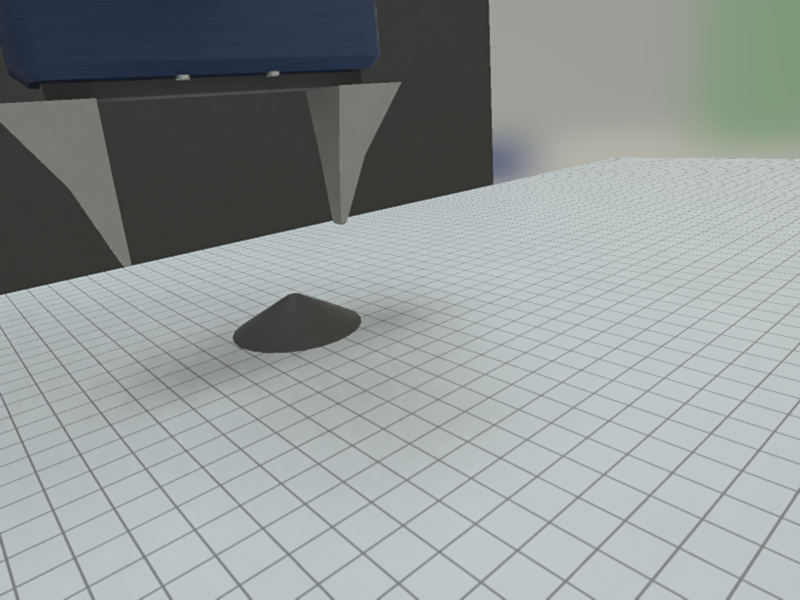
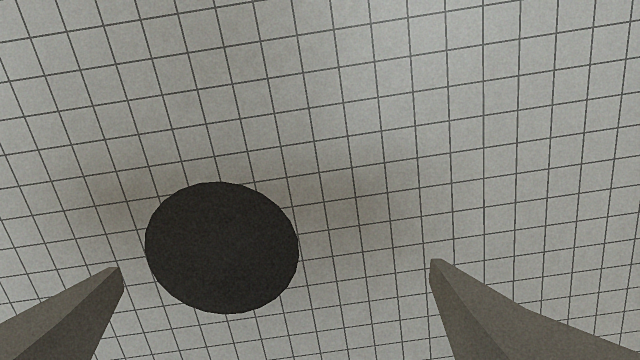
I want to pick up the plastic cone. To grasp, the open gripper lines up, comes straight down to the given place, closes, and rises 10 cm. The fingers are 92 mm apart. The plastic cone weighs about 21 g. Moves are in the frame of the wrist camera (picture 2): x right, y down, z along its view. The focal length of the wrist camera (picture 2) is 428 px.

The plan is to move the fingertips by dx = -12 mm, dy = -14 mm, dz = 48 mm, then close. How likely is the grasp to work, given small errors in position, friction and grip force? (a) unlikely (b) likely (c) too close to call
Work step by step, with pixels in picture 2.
Open fingertips: (147, 216) and (371, 210)
Their height above the table: 5 mm
Way in: clear.
The fingers overlap it by 5 mm from their tips.
They meet a corner or a slope.
That's too steep for friction to hold.
Answer: a
